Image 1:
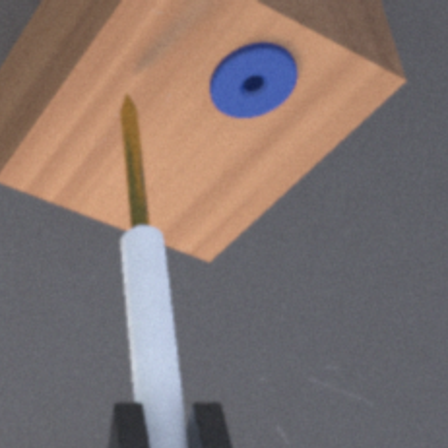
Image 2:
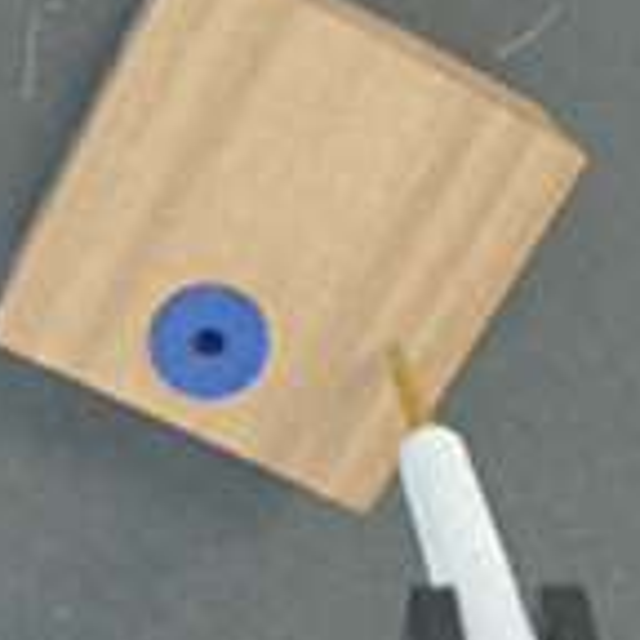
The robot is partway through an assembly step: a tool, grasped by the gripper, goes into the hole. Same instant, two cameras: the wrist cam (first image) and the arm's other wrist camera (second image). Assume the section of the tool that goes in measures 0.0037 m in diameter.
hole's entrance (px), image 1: x=253, y=86
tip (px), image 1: x=126, y=93
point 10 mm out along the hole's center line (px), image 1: x=260, y=119
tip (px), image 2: x=392, y=342
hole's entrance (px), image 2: x=209, y=344
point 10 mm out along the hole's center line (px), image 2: x=210, y=369
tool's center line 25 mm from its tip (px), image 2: x=415, y=409
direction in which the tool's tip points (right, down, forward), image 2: [0.00, -0.53, 0.85]
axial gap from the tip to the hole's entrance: 1.1 mm
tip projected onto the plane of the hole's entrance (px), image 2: x=391, y=340
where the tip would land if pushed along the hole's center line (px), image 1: x=126, y=90
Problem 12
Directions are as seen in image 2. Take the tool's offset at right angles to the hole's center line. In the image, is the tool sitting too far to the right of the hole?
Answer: Yes
